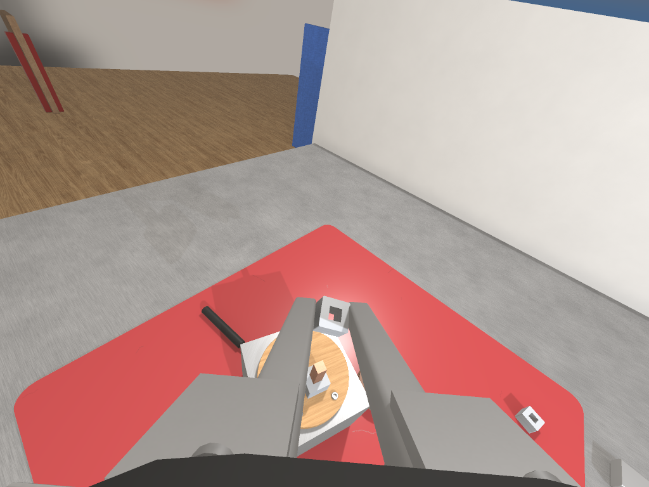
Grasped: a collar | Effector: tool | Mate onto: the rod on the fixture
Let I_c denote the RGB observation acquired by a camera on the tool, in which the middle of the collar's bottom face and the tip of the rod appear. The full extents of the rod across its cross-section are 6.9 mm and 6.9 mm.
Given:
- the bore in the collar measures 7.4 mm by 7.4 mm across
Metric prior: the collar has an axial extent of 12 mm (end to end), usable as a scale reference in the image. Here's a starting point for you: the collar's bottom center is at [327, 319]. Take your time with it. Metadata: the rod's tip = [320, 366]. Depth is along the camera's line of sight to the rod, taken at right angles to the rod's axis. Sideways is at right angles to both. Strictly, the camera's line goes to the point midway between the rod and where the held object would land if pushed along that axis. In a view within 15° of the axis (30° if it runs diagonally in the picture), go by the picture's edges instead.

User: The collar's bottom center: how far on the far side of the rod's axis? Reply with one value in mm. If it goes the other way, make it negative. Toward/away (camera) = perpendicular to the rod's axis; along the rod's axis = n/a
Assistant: 6.1
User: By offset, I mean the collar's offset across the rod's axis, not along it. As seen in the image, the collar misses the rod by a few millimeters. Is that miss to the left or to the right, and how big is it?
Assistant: To the left, 7.1 mm
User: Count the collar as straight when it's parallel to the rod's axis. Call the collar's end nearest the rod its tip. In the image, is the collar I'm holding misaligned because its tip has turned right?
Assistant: No
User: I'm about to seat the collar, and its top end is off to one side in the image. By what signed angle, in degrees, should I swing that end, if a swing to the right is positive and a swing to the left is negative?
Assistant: -15°
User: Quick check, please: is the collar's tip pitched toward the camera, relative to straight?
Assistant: No
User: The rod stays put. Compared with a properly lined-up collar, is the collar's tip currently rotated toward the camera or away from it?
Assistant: The tip is rotated 11° away from the camera.
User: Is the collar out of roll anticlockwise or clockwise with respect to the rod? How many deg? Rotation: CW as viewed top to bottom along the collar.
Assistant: 30 degrees clockwise
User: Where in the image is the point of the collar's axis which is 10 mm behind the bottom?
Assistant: [334, 314]
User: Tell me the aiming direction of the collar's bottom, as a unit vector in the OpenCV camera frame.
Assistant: [-0.36, 0.48, 0.80]
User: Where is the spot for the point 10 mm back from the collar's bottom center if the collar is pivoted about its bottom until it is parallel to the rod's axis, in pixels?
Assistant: [331, 309]
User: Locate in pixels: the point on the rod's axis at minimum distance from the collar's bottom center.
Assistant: [335, 333]
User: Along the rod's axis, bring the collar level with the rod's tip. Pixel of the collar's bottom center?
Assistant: [314, 354]
